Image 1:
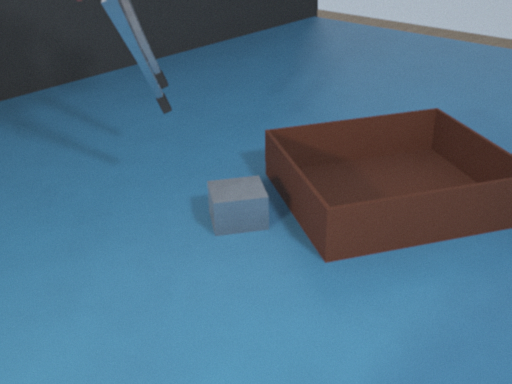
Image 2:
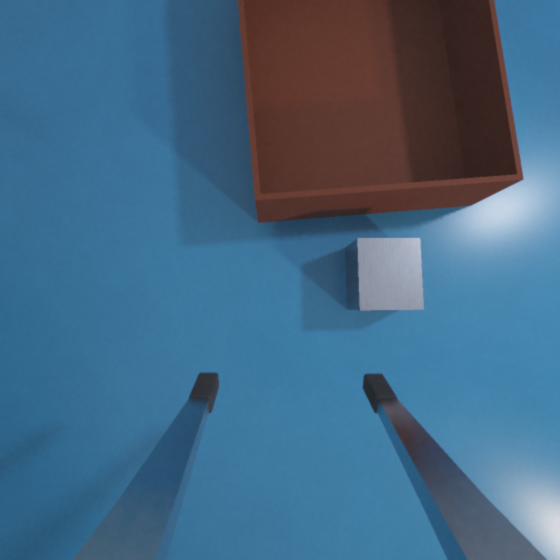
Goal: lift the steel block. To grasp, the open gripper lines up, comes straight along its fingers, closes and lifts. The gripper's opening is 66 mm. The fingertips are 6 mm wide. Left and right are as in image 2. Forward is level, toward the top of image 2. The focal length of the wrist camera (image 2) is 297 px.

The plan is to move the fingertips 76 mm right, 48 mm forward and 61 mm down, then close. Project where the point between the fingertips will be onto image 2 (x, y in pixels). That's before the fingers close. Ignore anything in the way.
(395, 284)

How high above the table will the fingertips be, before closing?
45 mm

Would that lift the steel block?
No.

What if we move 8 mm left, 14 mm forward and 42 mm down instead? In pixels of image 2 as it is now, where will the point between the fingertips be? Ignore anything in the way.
(272, 339)

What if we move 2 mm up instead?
(291, 381)
